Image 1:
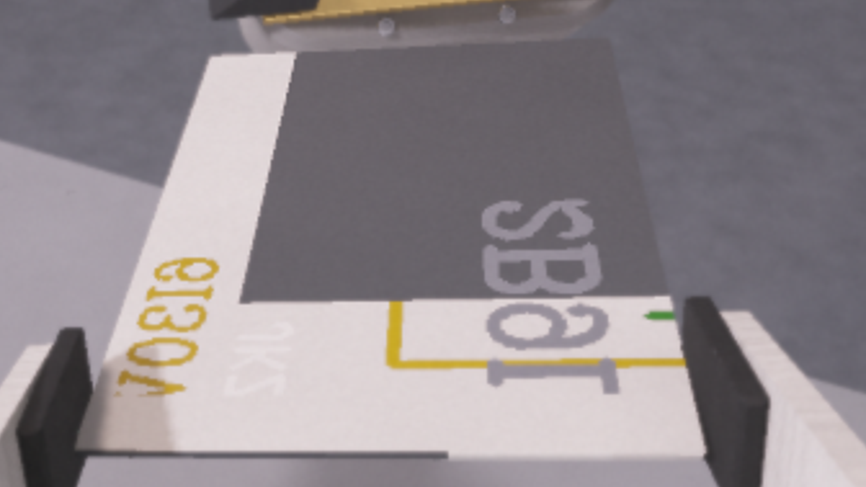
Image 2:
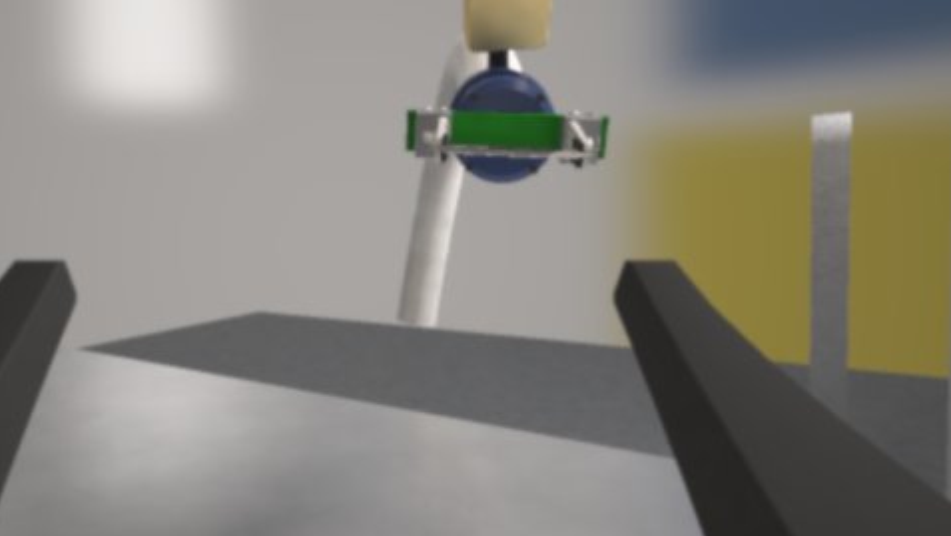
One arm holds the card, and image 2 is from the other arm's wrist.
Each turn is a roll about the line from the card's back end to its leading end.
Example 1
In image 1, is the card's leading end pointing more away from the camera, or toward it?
Away
